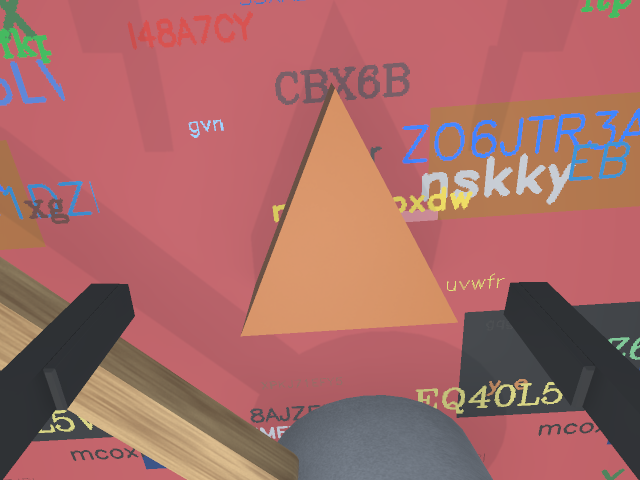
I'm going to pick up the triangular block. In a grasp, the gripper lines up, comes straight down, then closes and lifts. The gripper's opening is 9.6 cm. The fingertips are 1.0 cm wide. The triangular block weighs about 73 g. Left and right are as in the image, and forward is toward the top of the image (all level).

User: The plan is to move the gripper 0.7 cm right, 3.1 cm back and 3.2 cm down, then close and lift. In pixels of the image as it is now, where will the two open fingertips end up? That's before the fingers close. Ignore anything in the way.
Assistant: (205, 327) and (472, 326)

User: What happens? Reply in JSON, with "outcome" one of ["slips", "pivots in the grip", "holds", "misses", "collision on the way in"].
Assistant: {"outcome": "misses"}

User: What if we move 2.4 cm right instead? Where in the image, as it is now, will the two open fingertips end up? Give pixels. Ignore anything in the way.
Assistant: (225, 299) and (598, 298)

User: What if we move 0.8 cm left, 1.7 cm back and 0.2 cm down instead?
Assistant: (117, 349) and (461, 347)
